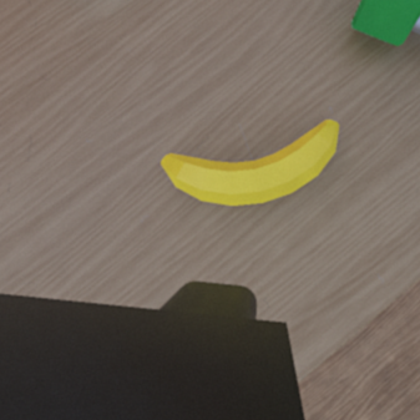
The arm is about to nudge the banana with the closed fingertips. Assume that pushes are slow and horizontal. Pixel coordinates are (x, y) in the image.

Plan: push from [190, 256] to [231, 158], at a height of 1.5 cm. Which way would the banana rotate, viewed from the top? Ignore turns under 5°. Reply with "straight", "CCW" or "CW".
CW
